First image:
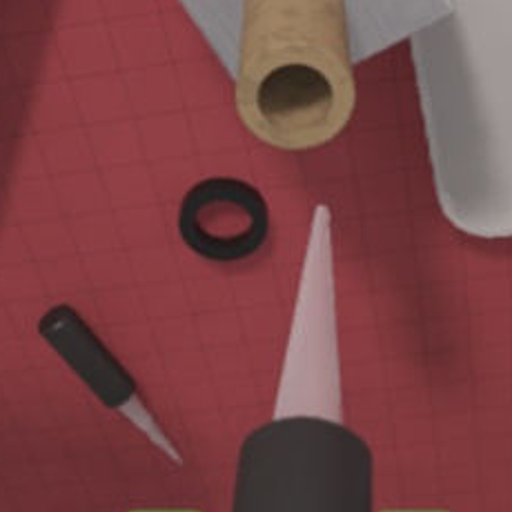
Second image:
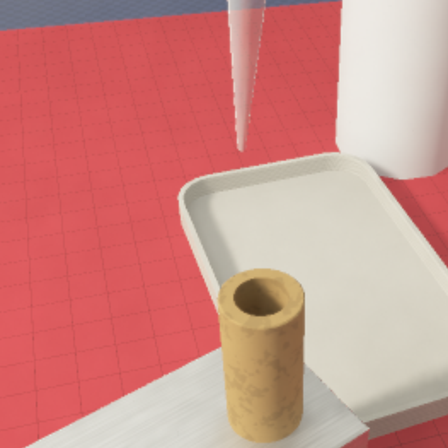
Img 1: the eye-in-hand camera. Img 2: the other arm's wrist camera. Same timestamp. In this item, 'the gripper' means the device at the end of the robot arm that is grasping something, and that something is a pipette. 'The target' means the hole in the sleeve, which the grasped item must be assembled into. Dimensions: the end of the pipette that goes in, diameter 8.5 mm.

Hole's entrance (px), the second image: (261, 296)
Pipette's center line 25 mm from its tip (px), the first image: (313, 332)
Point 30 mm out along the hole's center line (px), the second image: (258, 197)
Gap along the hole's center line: 40 mm
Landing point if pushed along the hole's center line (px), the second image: (248, 287)
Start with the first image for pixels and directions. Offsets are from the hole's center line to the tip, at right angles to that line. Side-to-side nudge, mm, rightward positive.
-4 mm
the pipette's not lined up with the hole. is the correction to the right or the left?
to the left
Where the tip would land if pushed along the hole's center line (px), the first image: (315, 83)
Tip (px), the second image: (241, 148)
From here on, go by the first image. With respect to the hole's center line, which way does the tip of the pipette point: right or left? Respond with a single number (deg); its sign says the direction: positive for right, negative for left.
3.9
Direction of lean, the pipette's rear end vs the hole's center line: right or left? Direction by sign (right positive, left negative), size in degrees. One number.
-3.9
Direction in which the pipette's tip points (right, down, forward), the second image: [-0.12, 0.69, 0.72]
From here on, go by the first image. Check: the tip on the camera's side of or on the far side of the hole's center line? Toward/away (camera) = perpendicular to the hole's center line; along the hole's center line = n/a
Camera's side
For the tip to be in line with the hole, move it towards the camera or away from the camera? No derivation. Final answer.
Away
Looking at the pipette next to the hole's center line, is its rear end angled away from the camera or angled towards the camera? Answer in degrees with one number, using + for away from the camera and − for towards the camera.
3.6
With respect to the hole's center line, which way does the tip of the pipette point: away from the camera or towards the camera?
Towards
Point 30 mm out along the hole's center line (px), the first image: (296, 188)
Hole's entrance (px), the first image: (295, 98)
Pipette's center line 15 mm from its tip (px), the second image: (243, 86)
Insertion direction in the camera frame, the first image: [0.00, -0.59, 0.81]
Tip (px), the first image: (321, 210)
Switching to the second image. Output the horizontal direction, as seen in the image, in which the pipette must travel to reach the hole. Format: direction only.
right
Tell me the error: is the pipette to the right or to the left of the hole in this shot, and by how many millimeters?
To the left, 3 millimeters
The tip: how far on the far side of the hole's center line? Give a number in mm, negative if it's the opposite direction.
4
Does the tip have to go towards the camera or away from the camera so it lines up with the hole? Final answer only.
Towards
